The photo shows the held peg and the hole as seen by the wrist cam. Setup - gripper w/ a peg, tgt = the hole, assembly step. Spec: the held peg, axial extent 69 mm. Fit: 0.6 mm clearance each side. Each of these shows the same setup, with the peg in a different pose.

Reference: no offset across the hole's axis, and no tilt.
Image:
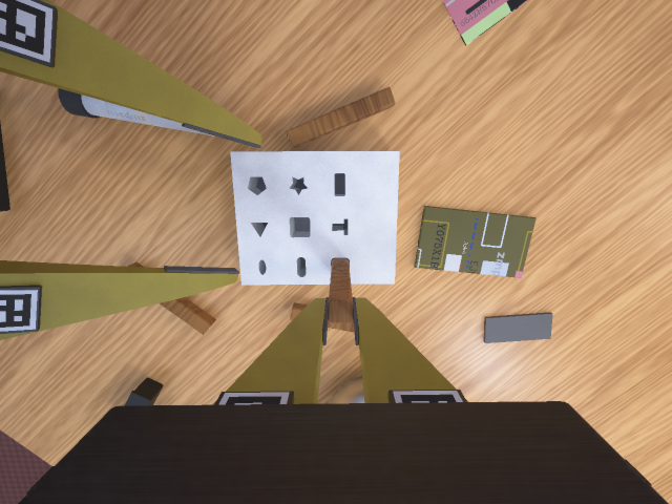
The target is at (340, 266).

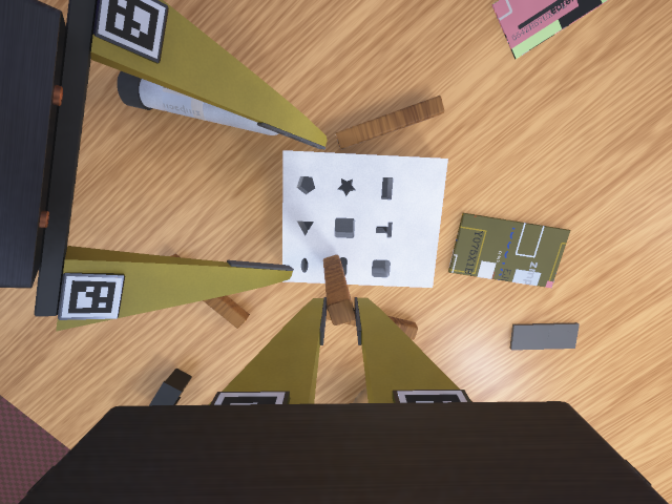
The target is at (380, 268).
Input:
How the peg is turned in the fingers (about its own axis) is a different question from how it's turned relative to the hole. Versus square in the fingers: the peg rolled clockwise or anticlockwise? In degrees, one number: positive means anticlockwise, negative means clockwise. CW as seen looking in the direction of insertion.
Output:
16

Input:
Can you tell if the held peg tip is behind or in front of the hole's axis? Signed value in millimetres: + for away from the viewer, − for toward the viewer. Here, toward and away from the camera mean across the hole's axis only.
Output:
-10.3

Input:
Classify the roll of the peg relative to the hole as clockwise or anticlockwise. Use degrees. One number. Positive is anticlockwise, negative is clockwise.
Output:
19

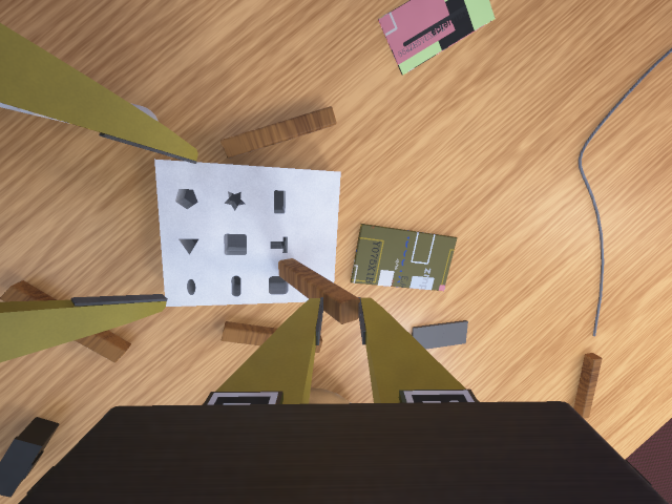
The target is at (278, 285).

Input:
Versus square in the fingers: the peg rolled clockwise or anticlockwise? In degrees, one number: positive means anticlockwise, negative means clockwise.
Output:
-1

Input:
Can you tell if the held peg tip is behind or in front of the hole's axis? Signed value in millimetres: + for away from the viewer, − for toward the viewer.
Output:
-11.3

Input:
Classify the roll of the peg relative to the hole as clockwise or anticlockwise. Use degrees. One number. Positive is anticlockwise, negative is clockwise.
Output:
4

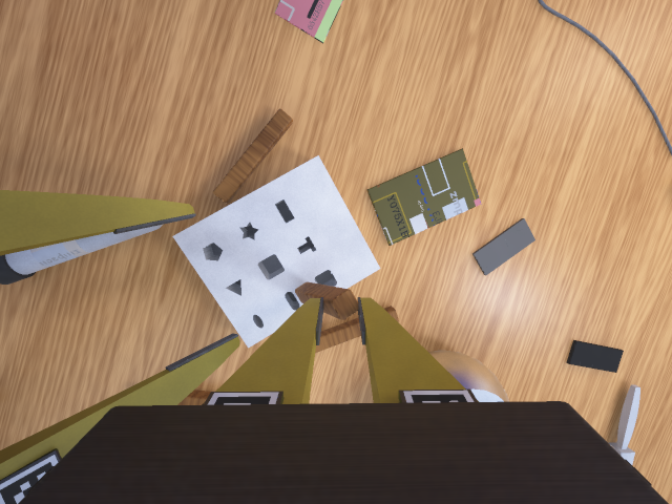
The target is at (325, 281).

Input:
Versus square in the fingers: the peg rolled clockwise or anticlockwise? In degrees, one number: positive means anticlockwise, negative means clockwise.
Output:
31

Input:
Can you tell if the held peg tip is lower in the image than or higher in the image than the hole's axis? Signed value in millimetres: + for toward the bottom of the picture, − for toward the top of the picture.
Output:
6.1

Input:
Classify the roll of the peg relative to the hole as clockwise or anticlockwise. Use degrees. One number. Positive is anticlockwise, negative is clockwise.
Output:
0

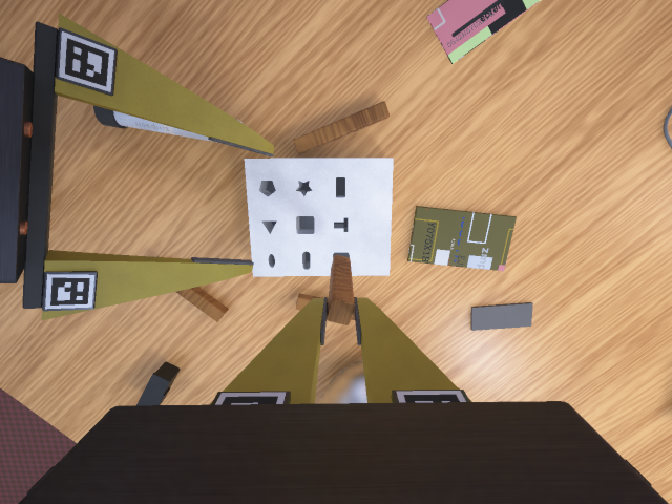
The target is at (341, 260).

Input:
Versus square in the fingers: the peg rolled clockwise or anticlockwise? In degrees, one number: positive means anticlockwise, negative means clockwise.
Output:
-15

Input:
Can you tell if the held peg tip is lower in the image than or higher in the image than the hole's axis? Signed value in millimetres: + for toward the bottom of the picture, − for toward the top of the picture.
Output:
-4.7

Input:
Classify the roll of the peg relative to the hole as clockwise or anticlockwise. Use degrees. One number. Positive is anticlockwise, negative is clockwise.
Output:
-15

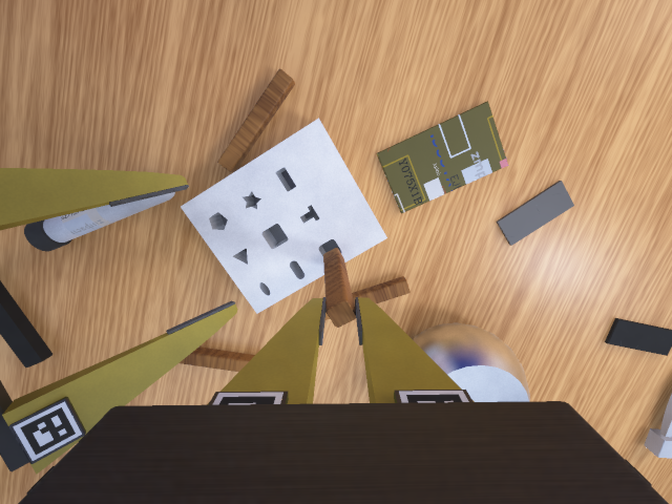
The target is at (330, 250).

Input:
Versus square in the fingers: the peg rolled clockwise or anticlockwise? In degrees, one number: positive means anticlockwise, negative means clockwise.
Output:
28

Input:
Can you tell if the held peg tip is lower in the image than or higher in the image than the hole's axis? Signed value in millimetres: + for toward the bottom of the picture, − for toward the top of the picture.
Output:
4.0

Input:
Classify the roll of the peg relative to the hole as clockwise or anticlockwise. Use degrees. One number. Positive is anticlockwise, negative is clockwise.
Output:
-2

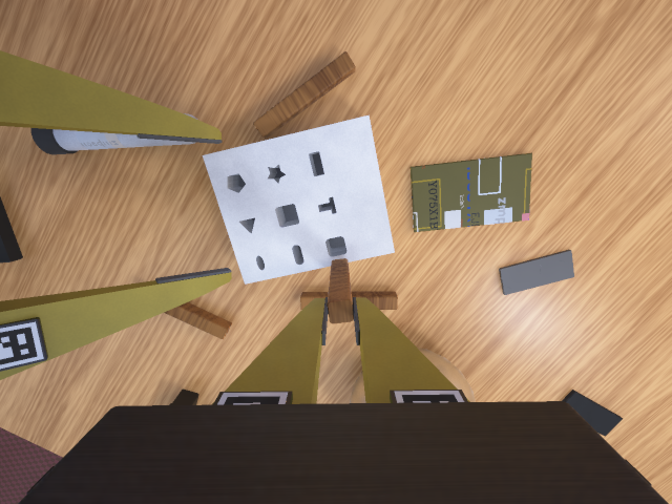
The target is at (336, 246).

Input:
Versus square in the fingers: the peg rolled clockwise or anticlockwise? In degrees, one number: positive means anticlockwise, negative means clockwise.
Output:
6

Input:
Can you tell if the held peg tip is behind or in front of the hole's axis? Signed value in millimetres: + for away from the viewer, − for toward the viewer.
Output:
13.1

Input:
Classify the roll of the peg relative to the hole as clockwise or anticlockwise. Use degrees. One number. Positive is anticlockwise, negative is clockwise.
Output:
-6

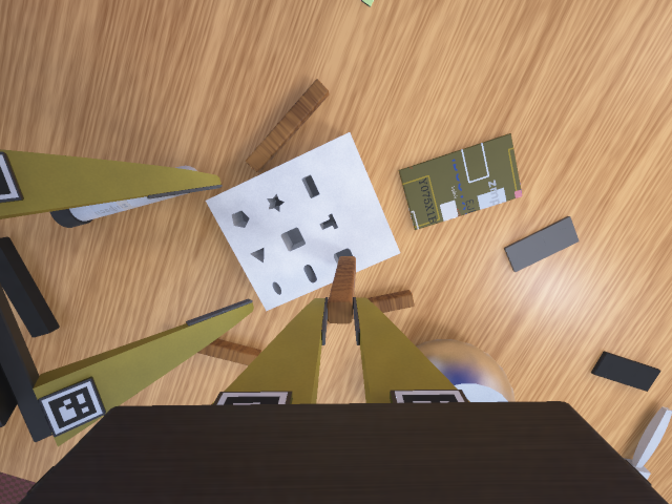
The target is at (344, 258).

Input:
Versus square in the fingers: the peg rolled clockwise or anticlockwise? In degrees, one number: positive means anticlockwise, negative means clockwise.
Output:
1

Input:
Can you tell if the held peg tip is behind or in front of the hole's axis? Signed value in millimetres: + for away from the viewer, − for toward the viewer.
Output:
1.4

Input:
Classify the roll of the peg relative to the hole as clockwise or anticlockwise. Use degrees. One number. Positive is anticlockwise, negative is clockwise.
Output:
-23
